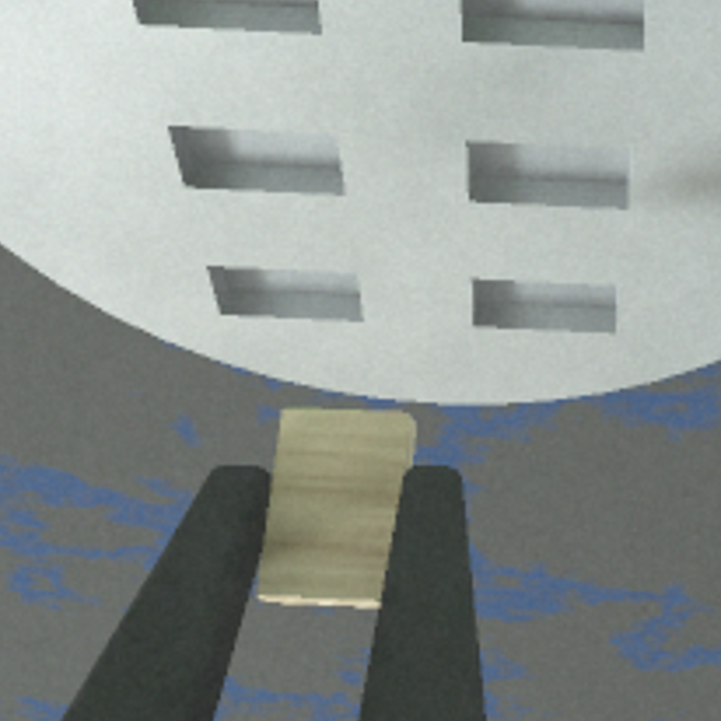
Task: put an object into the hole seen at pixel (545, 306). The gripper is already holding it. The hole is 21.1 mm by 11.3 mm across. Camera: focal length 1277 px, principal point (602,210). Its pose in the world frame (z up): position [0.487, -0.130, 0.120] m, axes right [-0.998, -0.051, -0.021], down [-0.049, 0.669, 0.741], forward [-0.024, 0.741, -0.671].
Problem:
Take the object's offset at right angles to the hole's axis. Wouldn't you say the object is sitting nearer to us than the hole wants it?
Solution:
Yes

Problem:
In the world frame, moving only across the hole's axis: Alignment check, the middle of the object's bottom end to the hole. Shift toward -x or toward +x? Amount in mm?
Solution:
-x, 21.7 mm
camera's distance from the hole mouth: 18.6 cm

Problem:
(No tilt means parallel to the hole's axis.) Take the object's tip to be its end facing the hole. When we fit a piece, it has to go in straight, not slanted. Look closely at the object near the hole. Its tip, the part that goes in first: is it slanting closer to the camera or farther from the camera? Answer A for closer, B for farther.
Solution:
A

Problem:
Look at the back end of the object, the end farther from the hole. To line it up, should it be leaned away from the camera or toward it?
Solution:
Toward it
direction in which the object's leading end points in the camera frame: [0.05, -0.93, 0.36]
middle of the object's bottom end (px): (350,413)
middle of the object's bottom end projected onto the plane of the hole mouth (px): (385,219)
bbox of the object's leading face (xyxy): [282, 406, 417, 420]
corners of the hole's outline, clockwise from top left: (471,278), (620,285), (615,333), (473,327)

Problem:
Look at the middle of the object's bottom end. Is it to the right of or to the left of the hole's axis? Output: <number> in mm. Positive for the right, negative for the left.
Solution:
-23.4

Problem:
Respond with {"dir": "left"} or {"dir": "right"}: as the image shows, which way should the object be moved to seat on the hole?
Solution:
{"dir": "right"}
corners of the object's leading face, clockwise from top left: (282,406), (410,411), (417,420), (293,415)

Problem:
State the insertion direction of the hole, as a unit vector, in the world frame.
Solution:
[0.00, 0.00, -1.00]
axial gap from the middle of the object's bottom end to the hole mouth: 30.8 mm

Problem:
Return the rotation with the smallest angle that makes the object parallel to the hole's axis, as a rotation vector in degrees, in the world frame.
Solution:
[21, -1, 0]
